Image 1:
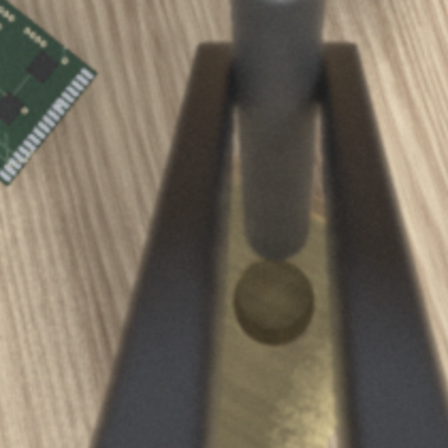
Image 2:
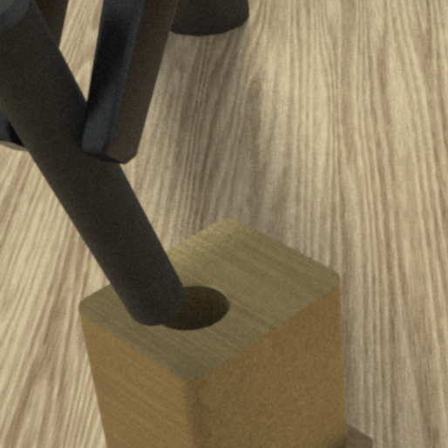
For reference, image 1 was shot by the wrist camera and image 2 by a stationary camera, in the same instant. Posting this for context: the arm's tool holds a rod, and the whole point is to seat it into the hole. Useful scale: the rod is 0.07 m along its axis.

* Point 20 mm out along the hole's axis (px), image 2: (178,207)
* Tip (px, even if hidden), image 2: (158,303)
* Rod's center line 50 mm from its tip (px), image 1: (277,58)
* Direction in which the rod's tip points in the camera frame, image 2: [0.10, 0.51, 0.85]
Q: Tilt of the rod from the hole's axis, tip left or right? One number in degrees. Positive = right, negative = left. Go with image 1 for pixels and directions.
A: 0
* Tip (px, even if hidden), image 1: (276,231)
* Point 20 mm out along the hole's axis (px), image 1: (273,321)
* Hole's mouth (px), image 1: (273,302)
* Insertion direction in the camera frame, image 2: [0.00, 0.81, 0.59]
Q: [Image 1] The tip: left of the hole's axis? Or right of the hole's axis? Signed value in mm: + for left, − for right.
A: 0
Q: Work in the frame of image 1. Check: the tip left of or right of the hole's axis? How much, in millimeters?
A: 0 mm
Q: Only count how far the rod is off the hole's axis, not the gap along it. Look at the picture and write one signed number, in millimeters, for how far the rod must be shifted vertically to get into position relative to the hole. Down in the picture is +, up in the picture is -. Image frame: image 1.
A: +11 mm
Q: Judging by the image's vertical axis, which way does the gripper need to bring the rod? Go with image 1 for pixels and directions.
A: Down
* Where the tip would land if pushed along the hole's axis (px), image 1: (276,228)
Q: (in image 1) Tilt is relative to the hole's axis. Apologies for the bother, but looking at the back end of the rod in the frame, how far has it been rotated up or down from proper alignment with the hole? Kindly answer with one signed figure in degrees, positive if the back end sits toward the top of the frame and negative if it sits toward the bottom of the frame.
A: +24°
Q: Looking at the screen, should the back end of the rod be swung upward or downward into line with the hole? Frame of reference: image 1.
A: downward
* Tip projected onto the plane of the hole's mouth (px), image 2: (164,344)
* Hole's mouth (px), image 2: (191,305)
